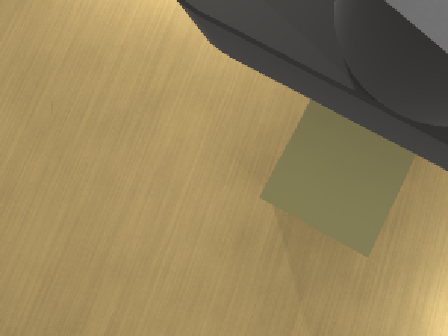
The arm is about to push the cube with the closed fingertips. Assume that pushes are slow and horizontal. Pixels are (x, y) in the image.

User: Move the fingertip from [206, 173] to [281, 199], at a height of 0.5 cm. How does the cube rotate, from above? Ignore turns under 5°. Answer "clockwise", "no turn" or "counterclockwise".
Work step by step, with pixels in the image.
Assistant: In the image, it goes mostly right.
The center of mass is at [336, 170].
The push's line passes below the center of mass.
Pushing right, below the center of mass, turns it counterclockwise.
Answer: counterclockwise
